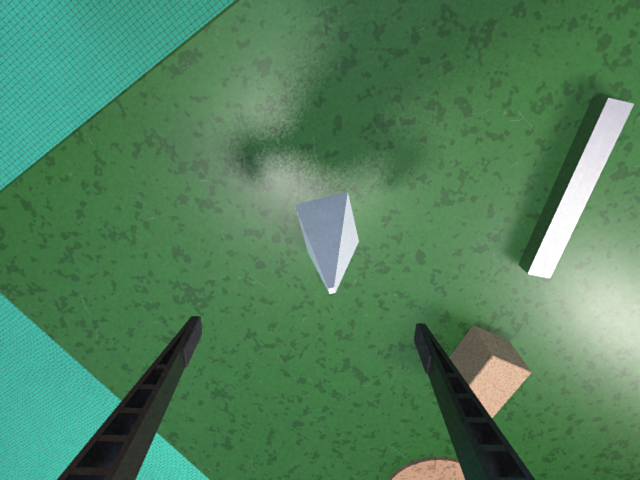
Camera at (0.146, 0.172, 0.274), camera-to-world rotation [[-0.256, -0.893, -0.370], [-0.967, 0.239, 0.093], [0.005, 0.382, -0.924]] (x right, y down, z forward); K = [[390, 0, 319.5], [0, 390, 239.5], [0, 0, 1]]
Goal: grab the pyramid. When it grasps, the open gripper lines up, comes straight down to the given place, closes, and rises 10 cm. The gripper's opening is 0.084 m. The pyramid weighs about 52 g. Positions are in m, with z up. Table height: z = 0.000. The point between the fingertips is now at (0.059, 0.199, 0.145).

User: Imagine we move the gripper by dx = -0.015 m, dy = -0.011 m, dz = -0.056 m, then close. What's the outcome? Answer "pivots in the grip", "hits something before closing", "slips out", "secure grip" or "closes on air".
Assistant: secure grip
